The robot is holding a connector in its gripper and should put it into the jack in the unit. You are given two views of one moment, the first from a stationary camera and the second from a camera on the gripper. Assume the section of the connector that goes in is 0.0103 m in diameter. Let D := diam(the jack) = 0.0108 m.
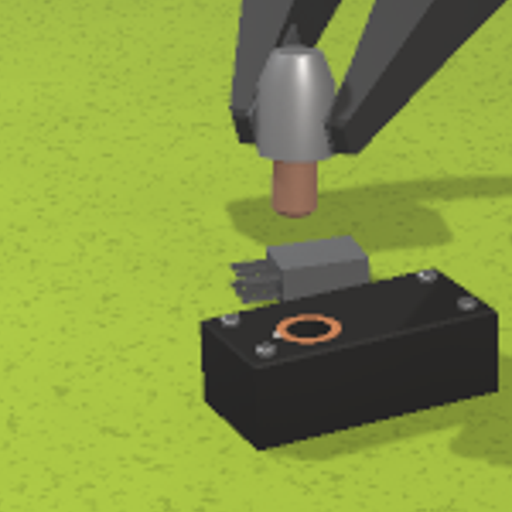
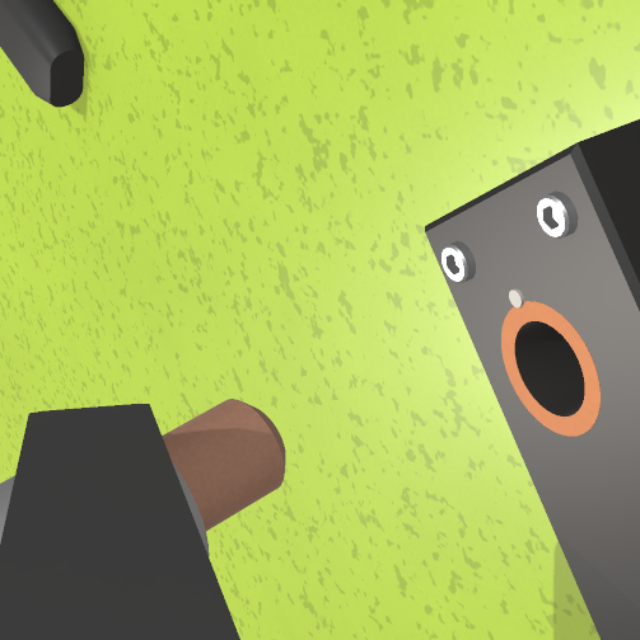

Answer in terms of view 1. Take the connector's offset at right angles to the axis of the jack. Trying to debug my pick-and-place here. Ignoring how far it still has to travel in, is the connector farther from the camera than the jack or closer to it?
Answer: Closer

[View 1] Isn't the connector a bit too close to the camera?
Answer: Yes

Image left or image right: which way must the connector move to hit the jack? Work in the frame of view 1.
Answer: Image right

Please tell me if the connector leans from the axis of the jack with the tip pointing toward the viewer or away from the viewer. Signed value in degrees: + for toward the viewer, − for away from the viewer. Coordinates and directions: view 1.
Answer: 7.9

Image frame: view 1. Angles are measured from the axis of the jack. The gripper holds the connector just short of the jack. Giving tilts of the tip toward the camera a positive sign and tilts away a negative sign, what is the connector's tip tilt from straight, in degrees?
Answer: +7.9°

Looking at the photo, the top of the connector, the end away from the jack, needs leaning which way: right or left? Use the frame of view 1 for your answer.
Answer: left

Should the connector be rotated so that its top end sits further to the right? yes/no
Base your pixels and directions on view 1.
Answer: no
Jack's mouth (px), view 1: (308, 329)
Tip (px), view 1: (294, 214)
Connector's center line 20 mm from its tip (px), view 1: (296, 127)
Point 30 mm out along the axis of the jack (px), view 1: (304, 209)
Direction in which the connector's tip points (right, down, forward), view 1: [-0.02, 0.97, 0.24]
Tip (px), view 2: (262, 438)
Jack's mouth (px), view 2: (549, 368)
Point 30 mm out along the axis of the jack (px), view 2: (310, 473)
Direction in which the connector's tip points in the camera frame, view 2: [0.80, -0.41, 0.43]
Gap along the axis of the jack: 31.4 mm
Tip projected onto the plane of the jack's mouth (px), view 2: (507, 334)
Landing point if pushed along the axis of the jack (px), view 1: (298, 340)

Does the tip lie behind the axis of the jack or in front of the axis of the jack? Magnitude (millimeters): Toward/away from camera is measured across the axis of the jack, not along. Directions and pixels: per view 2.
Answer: 4.3 mm behind

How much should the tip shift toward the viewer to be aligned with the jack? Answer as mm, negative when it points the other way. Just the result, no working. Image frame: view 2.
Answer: 4.3
